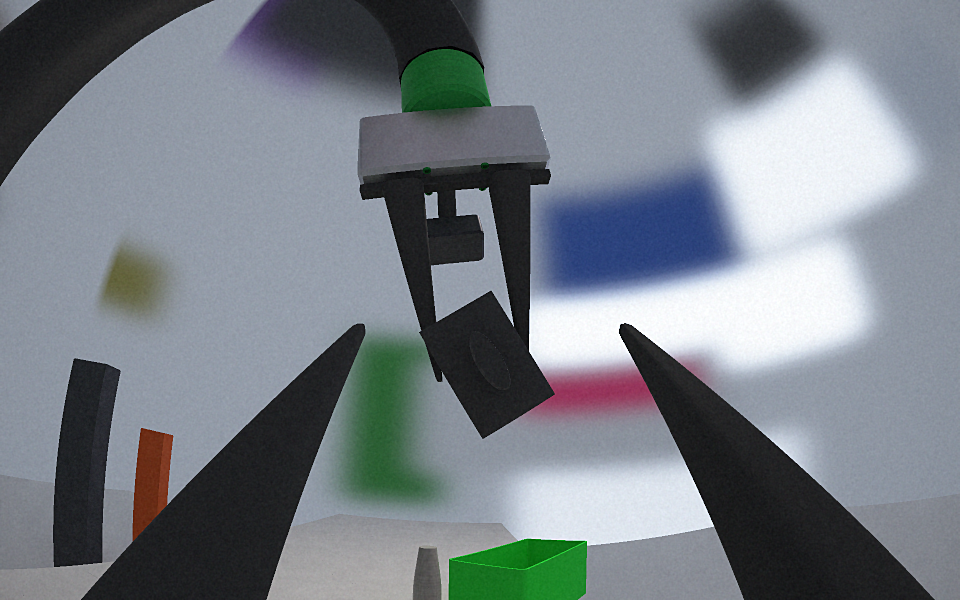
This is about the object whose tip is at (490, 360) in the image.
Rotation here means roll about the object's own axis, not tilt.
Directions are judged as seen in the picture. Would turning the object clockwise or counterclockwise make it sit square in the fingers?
clockwise
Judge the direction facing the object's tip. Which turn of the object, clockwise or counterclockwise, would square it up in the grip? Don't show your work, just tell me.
clockwise
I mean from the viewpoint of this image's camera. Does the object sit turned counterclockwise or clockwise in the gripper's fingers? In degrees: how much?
counterclockwise, 24.1 deg
